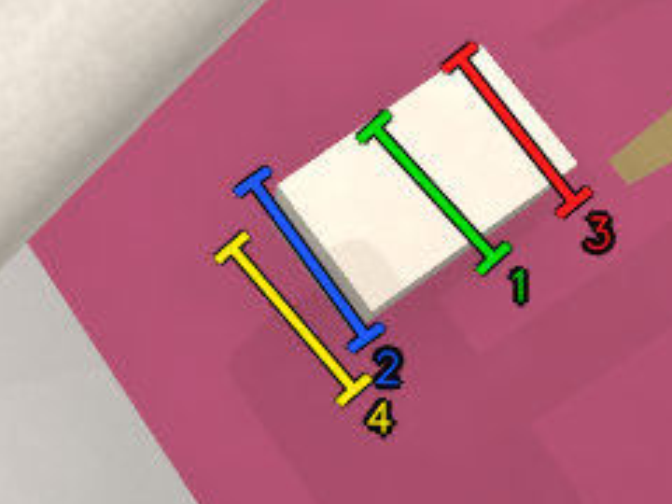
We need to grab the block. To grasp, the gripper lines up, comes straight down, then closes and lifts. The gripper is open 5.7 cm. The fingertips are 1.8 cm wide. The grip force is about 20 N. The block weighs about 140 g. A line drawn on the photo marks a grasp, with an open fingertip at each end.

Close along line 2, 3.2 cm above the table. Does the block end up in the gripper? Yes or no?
Yes
